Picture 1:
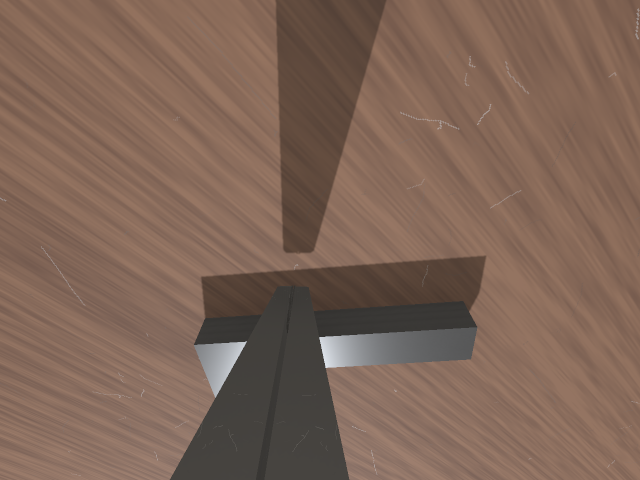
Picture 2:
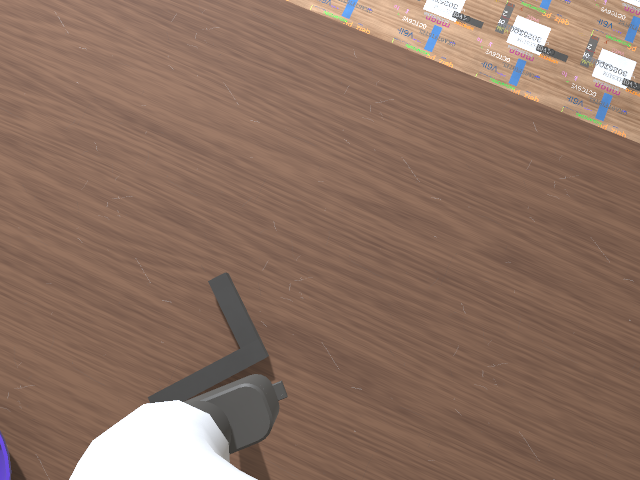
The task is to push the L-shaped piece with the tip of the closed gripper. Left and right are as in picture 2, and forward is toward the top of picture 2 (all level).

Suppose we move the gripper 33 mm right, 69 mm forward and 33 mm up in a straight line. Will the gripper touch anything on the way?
No.
